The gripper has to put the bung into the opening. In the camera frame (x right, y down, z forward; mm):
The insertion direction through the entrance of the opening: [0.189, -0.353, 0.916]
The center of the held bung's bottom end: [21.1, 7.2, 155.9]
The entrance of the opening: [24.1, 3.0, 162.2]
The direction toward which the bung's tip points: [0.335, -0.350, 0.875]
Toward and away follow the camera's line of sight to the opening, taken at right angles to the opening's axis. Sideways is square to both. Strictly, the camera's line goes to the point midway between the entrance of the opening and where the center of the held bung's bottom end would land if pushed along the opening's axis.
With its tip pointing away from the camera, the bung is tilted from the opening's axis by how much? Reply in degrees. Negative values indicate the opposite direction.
-1
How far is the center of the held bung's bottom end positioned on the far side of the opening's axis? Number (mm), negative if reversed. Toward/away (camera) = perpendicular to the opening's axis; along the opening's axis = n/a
+1.8
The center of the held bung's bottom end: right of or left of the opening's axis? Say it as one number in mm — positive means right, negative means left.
-1.4
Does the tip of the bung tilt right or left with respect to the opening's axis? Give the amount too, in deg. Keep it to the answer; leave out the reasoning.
right, 9°
